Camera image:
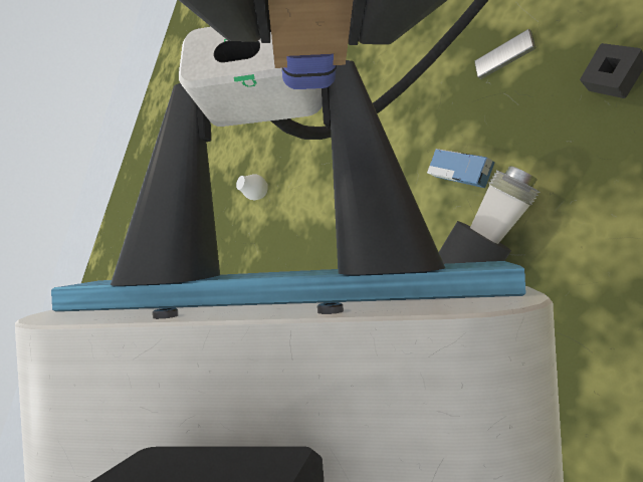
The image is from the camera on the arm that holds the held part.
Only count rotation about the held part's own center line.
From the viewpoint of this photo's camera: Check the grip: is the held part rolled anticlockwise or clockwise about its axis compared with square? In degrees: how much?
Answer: 5° anticlockwise
